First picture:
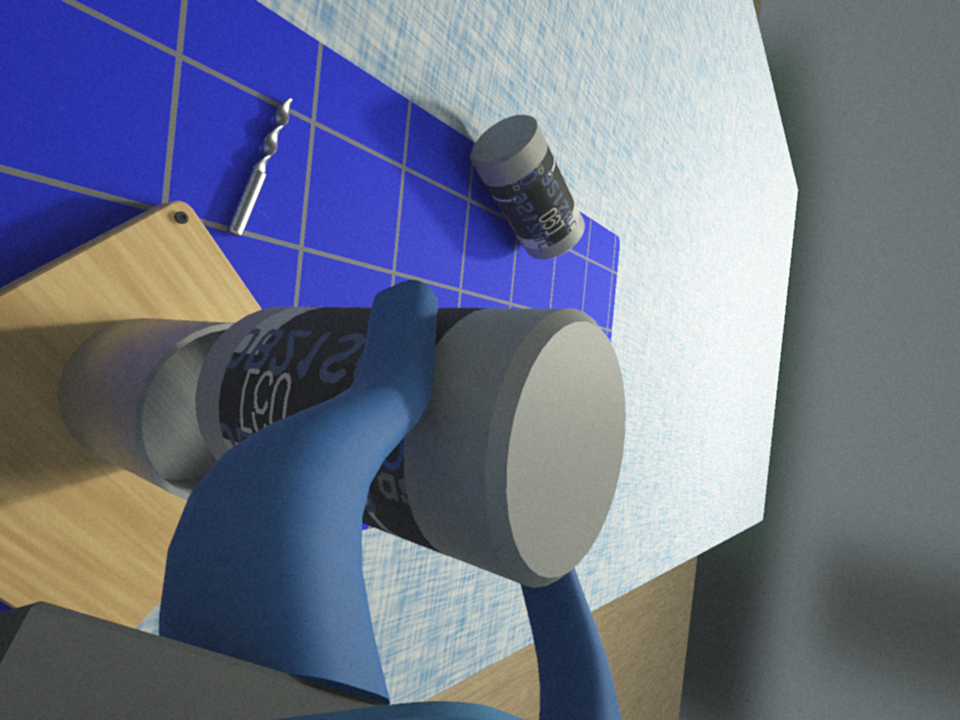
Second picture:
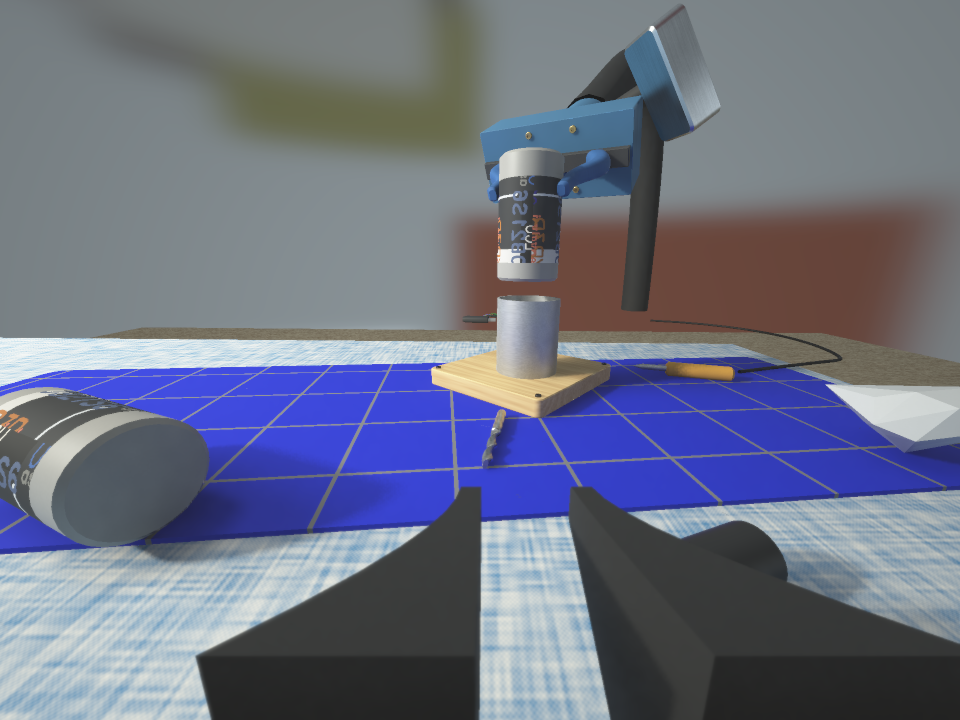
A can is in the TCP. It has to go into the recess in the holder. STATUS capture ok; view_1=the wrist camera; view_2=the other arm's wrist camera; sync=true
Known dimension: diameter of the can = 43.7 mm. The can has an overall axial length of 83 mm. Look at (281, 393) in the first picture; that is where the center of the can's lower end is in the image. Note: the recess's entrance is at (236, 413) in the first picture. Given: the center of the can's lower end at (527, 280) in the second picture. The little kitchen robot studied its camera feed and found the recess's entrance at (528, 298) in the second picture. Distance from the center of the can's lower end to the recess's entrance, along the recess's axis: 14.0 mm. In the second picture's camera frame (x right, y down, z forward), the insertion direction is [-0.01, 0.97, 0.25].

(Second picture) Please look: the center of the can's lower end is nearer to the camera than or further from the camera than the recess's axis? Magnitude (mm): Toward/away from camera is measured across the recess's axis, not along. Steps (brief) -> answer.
The second picture: leading end at (527, 280), recess at (528, 298)
The first picture: leading end at (281, 393), recess at (236, 413)
Let g be the gap along the axis, d the offset away from the second picture's camera, and s the offset to the right in the second picture
s ≈ -1.8 mm
In the second picture it looks 13.2 mm out along the axis: 1.0 g + 0.1 d = 13.2
In the first picture it looks -7.7 mm across the axis (down is positive): 1.0 d + 0.04 s = -7.7
Solving: g = 14.0 mm, d = -7.6 mm
Final answer: nearer, 7.6 mm
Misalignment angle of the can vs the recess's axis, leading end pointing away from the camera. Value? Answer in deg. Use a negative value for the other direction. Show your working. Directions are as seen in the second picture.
If it were straight, the can would be seen about 87° from end-on
It's seen about 87° from end-on
Its back end leans 87 - 87 = 0°
Final answer: 0
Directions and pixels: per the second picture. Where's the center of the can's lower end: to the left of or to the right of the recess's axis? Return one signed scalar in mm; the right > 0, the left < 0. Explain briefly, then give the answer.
Leading end at (527, 280), recess at (528, 298)
Gap along the axis ≈ 14.0 mm
Pushed straight in, it lands at (526, 299)
Its miss has a component of 2.4 px to the left
Scale that way ≈ 1.33 px/mm
Offset = 2.4 / 1.33 = 1.8 mm
Final answer: -1.8
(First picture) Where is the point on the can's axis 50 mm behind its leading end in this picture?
(425, 419)
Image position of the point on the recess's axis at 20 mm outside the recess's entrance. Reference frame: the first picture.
(279, 424)
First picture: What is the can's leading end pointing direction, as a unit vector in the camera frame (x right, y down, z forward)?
[-0.80, -0.07, 0.60]
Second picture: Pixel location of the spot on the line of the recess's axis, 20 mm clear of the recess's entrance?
(529, 271)
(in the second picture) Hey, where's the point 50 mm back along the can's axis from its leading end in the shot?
(529, 207)
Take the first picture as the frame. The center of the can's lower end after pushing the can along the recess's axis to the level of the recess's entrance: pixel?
(251, 387)
